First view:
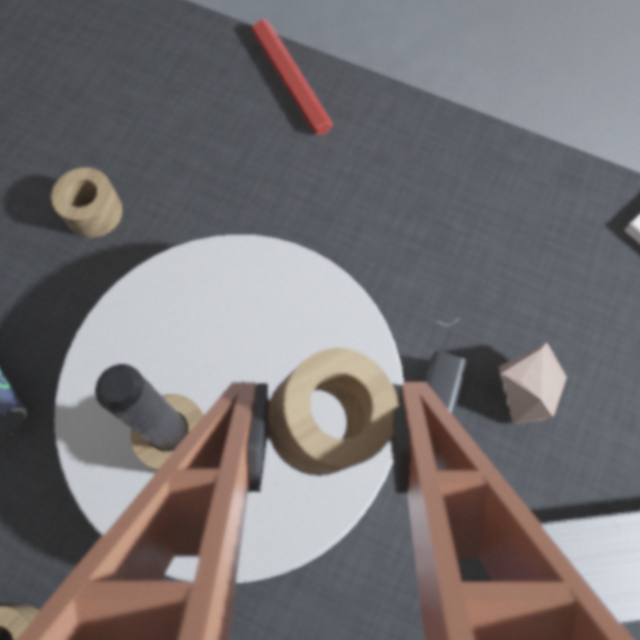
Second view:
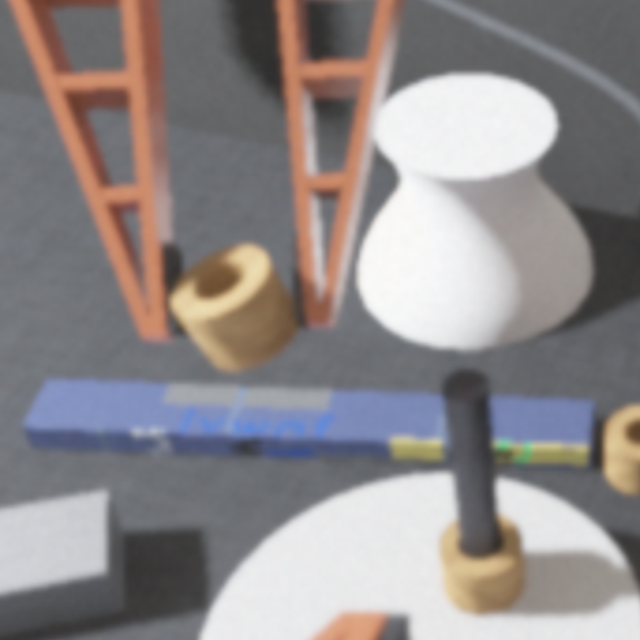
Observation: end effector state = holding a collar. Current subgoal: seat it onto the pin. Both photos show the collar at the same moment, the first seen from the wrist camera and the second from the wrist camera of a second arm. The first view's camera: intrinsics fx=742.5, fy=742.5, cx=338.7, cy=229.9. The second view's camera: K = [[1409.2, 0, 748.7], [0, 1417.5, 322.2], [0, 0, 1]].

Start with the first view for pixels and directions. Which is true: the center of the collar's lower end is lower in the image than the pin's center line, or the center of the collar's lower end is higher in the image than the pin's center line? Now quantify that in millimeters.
Lower, 8.5 mm
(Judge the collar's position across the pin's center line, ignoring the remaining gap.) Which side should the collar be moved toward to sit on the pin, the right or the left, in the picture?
left
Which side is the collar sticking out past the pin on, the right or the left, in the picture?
right
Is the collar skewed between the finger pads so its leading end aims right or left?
Left
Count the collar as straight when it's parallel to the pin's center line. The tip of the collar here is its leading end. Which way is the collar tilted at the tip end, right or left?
Left
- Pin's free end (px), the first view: [117, 385]
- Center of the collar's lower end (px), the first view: [317, 420]
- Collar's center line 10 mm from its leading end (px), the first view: [333, 410]
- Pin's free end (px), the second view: [465, 379]
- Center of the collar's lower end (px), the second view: [256, 334]
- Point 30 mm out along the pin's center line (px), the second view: [454, 265]
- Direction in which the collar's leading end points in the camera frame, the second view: [0.22, 0.69, 0.69]
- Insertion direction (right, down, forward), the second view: [-0.07, 0.74, 0.67]
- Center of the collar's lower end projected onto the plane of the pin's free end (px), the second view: [263, 368]
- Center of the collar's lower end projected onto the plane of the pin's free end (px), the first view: [317, 429]
